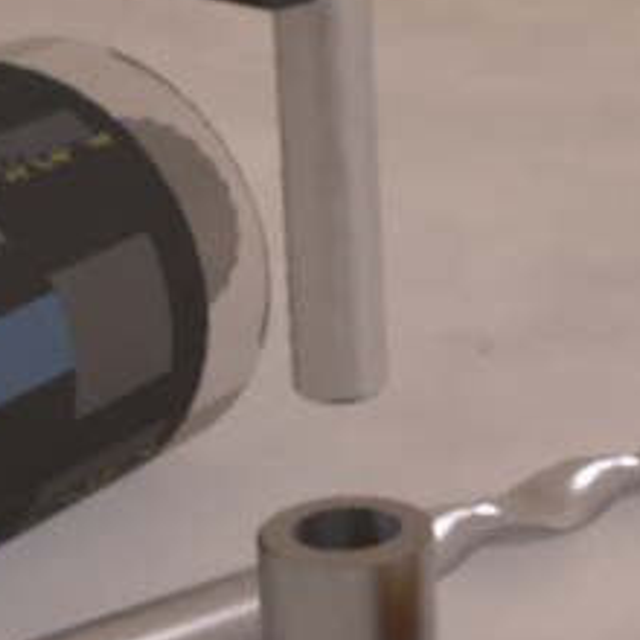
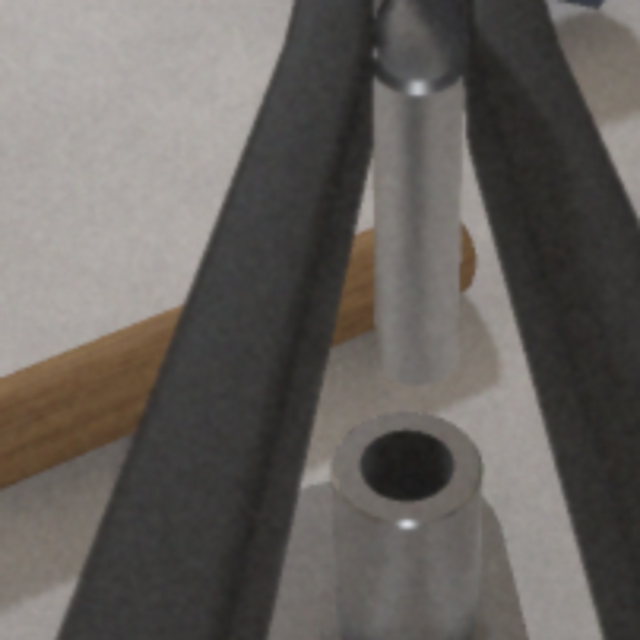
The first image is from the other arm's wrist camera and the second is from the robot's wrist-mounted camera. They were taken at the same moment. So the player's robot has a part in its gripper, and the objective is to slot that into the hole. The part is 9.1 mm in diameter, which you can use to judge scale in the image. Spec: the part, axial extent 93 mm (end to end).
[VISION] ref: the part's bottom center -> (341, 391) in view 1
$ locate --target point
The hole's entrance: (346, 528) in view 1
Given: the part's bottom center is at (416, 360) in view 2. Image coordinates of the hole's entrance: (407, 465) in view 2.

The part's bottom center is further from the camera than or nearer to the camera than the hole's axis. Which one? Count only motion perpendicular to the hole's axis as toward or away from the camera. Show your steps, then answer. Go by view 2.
View 2: bottom at (416, 360), hole at (407, 465)
View 1: bottom at (341, 391), hole at (346, 528)
Let g be the gap along the axis, d the offset away from view 2's camera, and s the offset to the right in view 2
s ≈ 1.1 mm
In view 2 it looks 11.2 mm out along the axis: 0.68 g + 0.74 d = 11.2
In view 1 it looks 13.3 mm out along the axis: 0.91 g - 0.32 d - 0.25 s = 13.3
Solving: g = 15.3 mm, d = 1.1 mm
Answer: Further
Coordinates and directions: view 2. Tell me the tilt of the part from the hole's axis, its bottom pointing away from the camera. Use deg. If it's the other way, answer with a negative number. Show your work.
Bottom at (416, 360)
30 mm back along its center line: (417, 151)
If it were straight, that would be at (416, 145)
The difference has a component of 5.1 px nearer to the camera
At about 6.15 px/mm, that's 5.1 / 6.15 = 0.8 mm
Its top leans asin(0.8 / 30) = 2° that way, so its bottom points further from the camera
Answer: 2
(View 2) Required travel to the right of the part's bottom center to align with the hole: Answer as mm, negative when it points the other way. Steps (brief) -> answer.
Bottom at (416, 360), hole at (407, 465)
Gap along the axis ≈ 15.2 mm
Pushed straight in, it lands at (416, 457)
Its miss has a component of 9.3 px to the right
Scale that way ≈ 8.77 px/mm
Offset = 9.3 / 8.77 = 1.1 mm
Answer: -1.1
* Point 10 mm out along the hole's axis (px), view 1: (343, 435)
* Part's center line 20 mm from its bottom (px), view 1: (331, 195)
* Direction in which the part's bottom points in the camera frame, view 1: [-0.02, 0.96, 0.28]
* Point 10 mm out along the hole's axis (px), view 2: (406, 402)
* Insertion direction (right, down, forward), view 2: [0.01, 0.84, 0.55]
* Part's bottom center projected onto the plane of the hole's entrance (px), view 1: (345, 535)
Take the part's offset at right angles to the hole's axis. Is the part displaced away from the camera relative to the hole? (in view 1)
No
